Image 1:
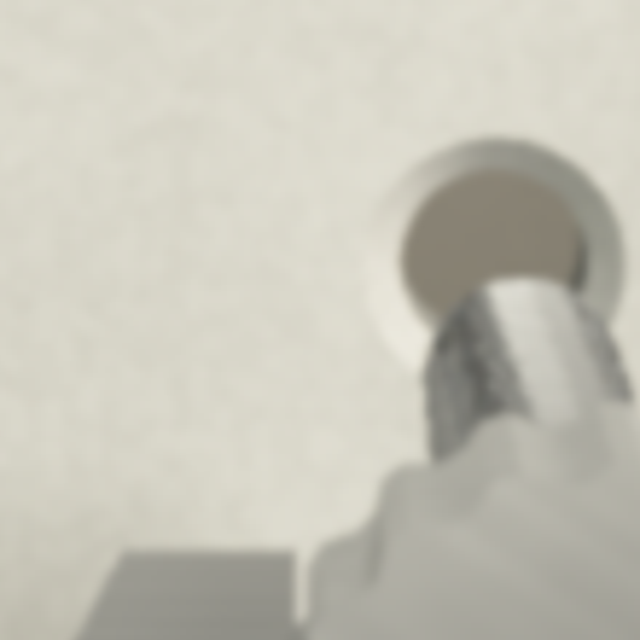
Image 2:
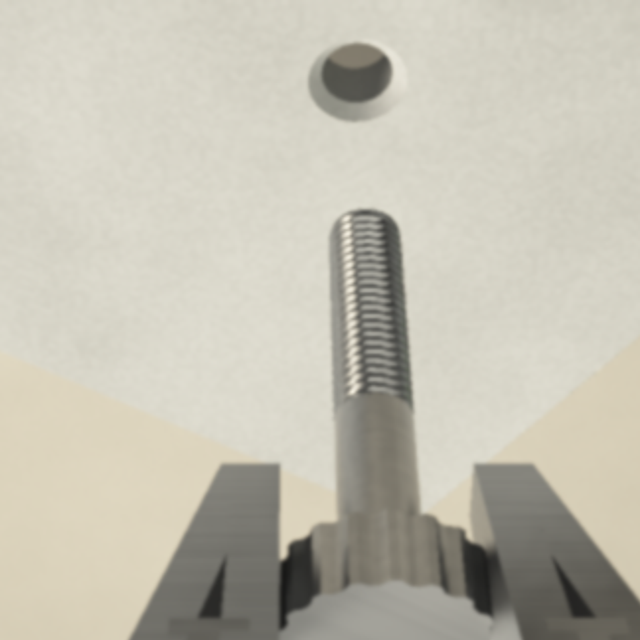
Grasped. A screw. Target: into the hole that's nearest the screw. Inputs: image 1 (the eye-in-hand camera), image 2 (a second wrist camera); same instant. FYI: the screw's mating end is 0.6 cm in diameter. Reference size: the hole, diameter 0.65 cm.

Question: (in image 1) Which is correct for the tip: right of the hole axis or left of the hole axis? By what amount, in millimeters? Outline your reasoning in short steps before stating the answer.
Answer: Tip at (521, 372), hole at (495, 268)
Gap along the axis ≈ 20.6 mm
Pushed straight in, it lands at (495, 270)
Its miss has a component of 0.0 px right
Scale that way ≈ 29.22 px/mm
Offset = 0.0 / 29.22 = 0.0 mm
Final answer: 0.0 mm
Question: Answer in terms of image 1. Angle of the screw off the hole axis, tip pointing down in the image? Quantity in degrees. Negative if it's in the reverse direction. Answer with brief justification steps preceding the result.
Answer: Tip at (521, 372)
20 mm back along its center line: (556, 543)
If it were straight, that would be at (556, 508)
The difference has a component of 35.6 px down in the image
At about 38.87 px/mm, that's 35.6 / 38.87 = 0.9 mm
Its tail end leans asin(0.9 / 20) = 3° that way, so its tip points up in the image
Final answer: -3
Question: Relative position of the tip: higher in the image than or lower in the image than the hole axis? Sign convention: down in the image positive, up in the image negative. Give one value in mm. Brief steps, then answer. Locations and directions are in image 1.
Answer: Tip at (521, 372), hole at (495, 268)
Gap along the axis ≈ 20.6 mm
Pushed straight in, it lands at (495, 270)
Its miss has a component of 1.8 px down in the image
Scale that way ≈ 28.98 px/mm
Offset = 1.8 / 28.98 = 0.1 mm
Final answer: 0.1
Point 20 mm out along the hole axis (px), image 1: (520, 367)
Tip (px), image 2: (364, 234)
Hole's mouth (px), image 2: (357, 81)
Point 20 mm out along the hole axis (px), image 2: (364, 230)
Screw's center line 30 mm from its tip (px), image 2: (378, 516)
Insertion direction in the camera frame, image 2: [0.00, -0.78, 0.63]
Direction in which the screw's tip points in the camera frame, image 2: [0.00, -0.75, 0.66]
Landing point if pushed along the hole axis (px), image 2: (357, 81)
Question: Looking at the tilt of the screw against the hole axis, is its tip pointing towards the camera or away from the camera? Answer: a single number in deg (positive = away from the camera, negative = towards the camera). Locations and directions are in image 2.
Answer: 3
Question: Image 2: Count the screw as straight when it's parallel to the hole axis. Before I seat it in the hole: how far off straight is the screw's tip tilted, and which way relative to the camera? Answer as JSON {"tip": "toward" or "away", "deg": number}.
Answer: {"tip": "away", "deg": 3}
